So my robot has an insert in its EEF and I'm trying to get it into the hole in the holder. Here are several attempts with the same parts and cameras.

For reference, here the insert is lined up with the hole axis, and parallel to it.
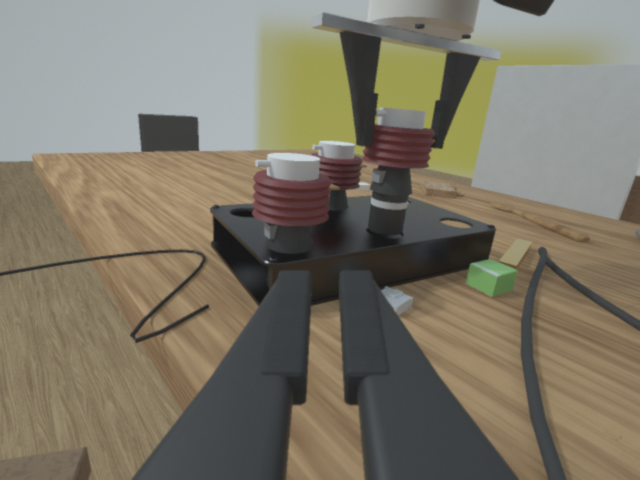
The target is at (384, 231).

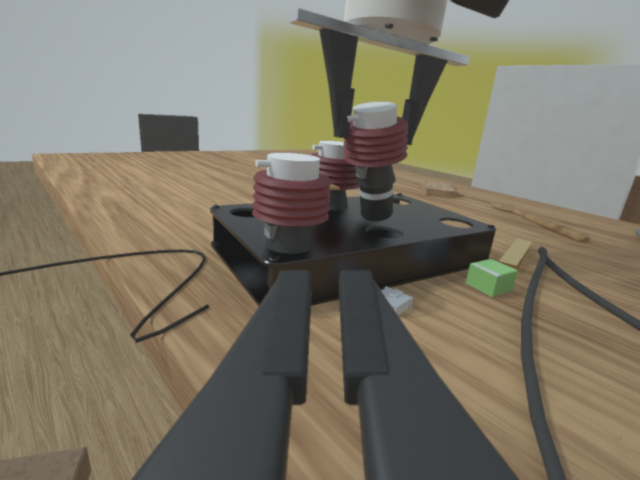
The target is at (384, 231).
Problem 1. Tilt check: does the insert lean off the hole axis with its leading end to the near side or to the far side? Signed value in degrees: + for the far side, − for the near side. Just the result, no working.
13.3

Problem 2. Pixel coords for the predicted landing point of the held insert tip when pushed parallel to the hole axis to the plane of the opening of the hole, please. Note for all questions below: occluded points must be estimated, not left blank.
(375, 219)

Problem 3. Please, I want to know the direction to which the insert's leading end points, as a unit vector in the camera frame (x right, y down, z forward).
[0.09, 0.84, 0.53]

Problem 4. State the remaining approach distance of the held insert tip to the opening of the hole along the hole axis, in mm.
4.4 mm

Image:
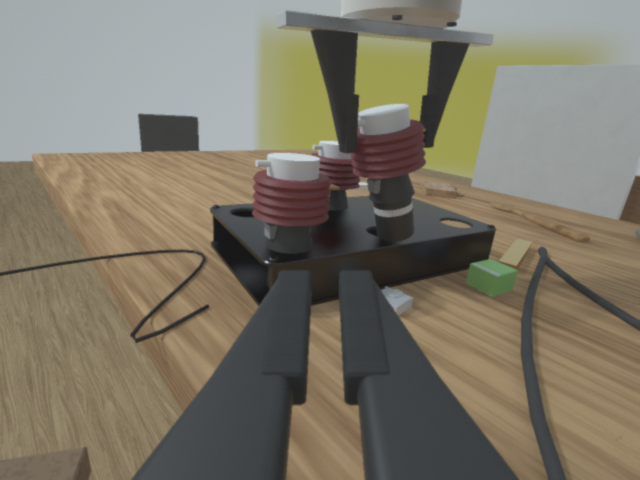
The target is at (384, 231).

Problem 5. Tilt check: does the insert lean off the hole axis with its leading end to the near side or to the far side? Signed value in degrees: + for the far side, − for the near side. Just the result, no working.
10.3

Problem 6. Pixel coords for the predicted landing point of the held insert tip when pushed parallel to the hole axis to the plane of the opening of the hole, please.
(394, 238)

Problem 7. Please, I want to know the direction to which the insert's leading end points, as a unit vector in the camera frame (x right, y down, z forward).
[0.18, 0.87, 0.46]

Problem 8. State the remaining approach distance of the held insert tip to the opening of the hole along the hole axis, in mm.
3.7 mm

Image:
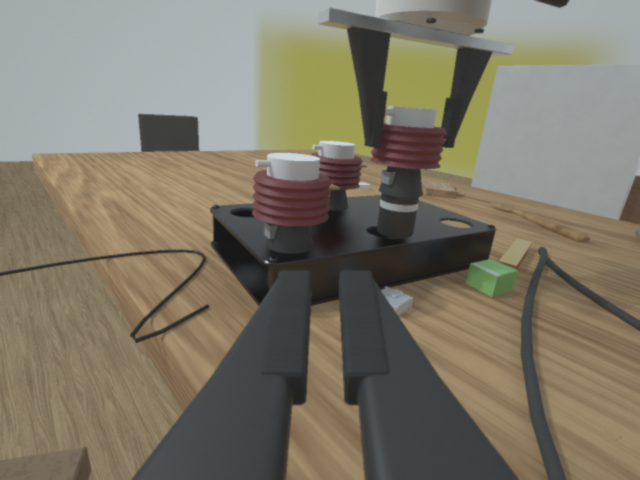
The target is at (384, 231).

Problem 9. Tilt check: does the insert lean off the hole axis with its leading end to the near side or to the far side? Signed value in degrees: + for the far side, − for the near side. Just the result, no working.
0.5

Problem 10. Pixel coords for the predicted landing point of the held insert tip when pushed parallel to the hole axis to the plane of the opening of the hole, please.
(394, 236)

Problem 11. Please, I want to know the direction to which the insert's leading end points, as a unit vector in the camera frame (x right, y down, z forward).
[-0.07, 0.93, 0.36]

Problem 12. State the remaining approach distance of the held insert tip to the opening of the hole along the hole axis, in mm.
3.0 mm

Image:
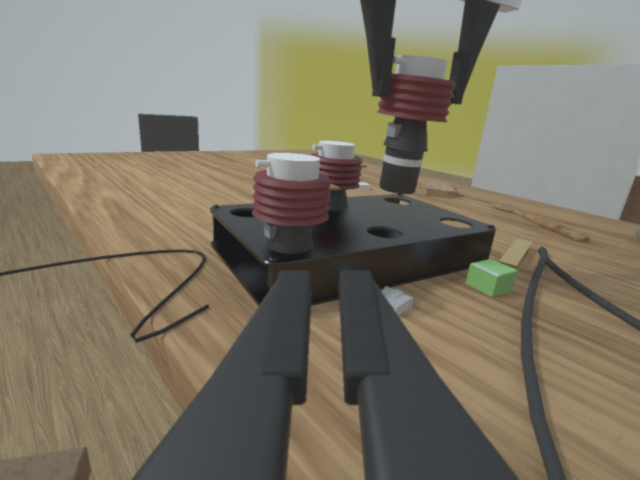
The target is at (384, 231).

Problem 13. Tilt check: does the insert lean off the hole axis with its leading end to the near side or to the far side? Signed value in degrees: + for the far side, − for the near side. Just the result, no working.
2.2

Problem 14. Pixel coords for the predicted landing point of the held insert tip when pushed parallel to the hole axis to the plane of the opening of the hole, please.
(390, 232)

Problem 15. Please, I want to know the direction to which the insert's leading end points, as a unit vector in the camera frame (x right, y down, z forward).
[-0.12, 0.91, 0.39]

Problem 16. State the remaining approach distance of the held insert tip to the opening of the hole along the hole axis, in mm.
30.2 mm

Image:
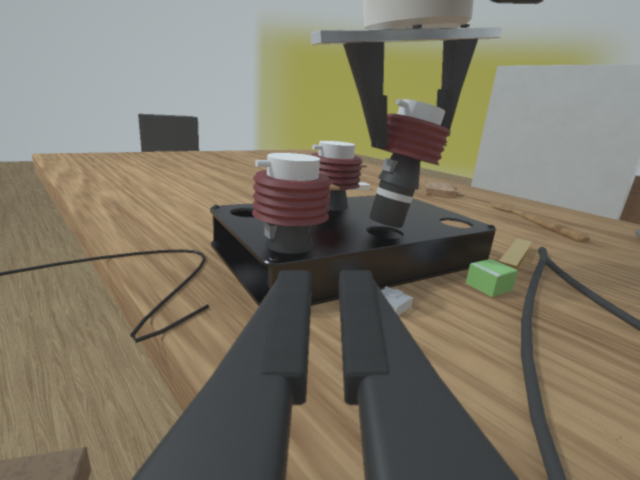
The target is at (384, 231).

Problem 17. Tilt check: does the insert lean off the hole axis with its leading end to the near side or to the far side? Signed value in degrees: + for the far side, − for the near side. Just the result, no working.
-7.4

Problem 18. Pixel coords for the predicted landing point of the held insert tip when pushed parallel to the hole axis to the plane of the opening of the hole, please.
(384, 230)

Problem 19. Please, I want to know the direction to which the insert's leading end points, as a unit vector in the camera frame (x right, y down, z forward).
[-0.26, 0.93, 0.25]

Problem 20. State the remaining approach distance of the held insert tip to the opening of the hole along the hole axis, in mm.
6.2 mm

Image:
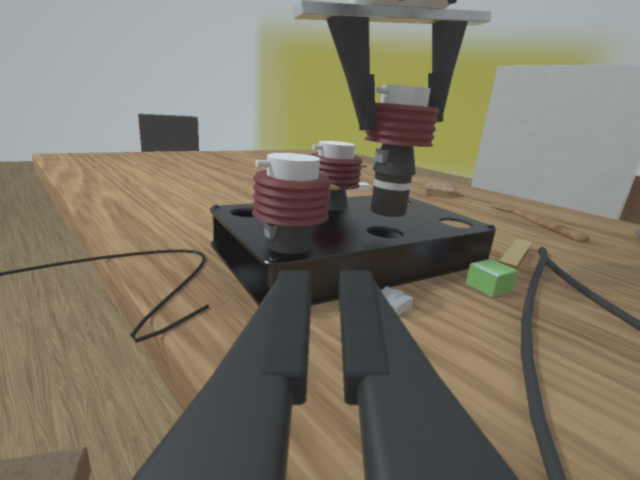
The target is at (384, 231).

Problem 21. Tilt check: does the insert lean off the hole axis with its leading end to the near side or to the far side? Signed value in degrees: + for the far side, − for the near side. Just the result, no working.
0.0

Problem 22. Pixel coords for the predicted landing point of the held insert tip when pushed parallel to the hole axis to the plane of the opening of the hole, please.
(385, 232)

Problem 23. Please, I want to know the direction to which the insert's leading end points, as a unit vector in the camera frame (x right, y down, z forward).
[-0.08, 0.93, 0.35]

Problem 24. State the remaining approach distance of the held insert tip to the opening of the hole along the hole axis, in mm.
14.3 mm

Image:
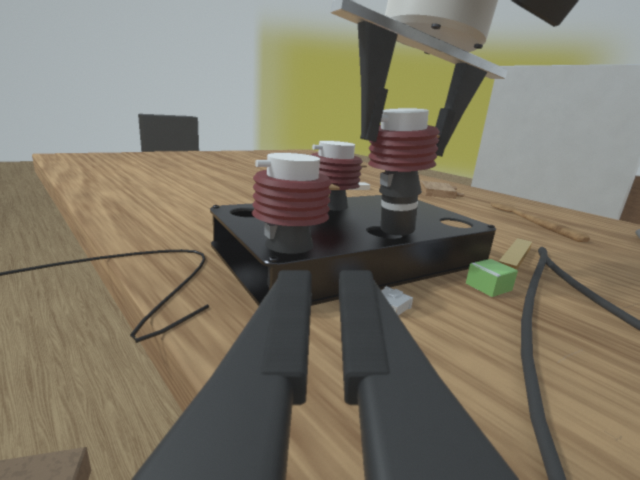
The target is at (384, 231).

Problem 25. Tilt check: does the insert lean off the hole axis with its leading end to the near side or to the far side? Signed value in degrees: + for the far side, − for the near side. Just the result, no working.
5.1

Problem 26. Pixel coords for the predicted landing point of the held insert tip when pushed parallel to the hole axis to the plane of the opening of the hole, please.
(397, 231)

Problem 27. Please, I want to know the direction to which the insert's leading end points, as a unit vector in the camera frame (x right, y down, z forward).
[0.03, 0.91, 0.41]

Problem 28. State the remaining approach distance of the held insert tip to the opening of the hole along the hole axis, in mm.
1.6 mm
